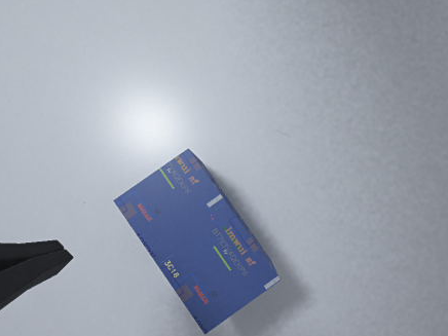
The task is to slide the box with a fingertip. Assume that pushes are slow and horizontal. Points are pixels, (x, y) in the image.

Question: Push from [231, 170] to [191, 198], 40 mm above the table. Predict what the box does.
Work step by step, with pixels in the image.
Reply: In the image, it goes mostly left.
The center of mass is at [203, 234].
The push's line passes above the center of mass.
Pushing left, above the center of mass, turns it counterclockwise.
Answer: It slides, and turns counterclockwise by about 25° (seen from above).
